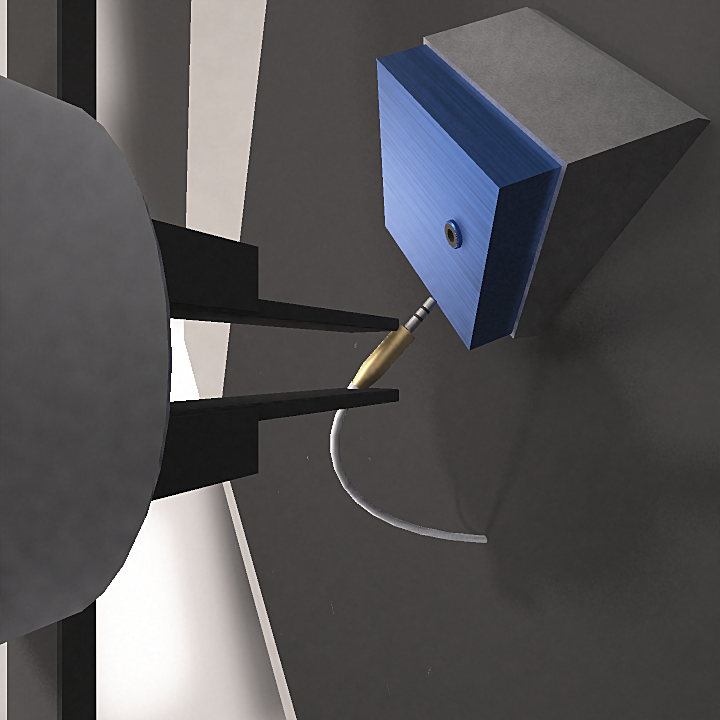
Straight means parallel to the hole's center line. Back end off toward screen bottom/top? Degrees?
Toward screen bottom, 28°
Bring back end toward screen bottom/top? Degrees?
Toward screen top, 28°
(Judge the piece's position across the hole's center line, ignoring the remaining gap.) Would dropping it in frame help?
No
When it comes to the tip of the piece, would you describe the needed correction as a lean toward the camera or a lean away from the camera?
Away
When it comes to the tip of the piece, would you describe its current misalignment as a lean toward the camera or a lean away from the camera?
Toward
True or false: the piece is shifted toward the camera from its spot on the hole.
False
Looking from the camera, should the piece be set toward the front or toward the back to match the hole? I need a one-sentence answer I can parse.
It should be set toward the front.
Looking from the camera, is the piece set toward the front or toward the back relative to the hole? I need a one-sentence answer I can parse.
It is set toward the back.
